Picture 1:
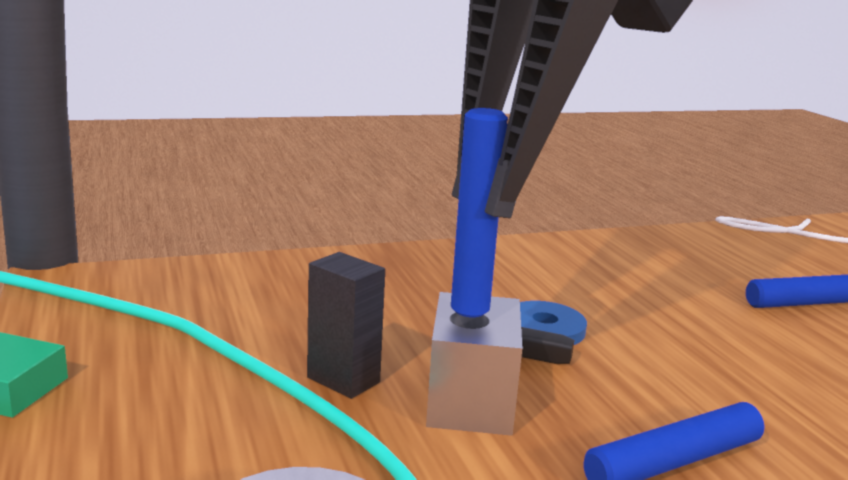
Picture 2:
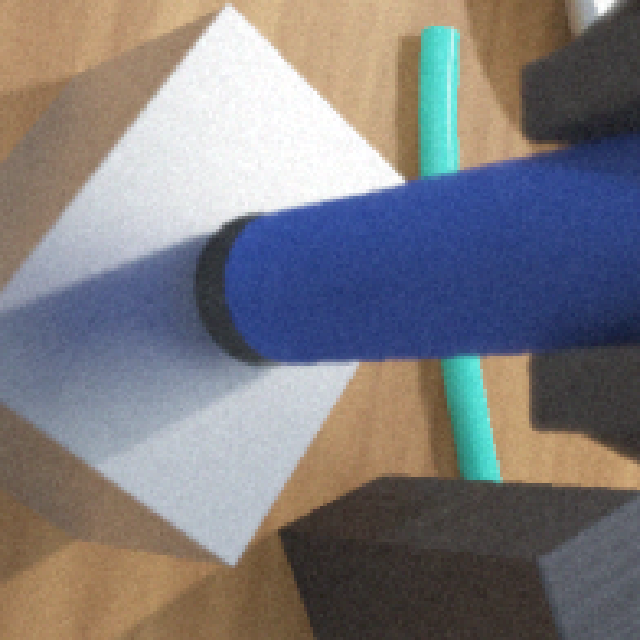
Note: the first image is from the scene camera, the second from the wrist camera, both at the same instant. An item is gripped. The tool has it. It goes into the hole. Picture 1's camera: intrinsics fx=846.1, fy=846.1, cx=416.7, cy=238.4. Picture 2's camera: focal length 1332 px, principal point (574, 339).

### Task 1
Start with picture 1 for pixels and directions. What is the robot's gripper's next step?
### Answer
It's lined up and straight, so slide it straight in.
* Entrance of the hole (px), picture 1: (469, 319)
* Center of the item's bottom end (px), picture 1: (469, 310)
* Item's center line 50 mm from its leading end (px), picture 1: (479, 202)
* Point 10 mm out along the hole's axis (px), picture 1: (471, 299)
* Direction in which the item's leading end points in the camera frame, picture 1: [-0.05, 0.94, 0.35]
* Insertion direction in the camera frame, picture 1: [-0.06, 0.94, 0.35]
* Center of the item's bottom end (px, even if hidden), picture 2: (287, 287)
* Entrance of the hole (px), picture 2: (266, 289)
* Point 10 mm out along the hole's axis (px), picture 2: (314, 283)
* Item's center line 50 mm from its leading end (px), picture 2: (602, 246)
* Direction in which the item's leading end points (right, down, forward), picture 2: [-0.68, 0.04, 0.73]
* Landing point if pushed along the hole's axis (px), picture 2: (267, 290)
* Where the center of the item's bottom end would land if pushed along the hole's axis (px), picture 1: (469, 319)
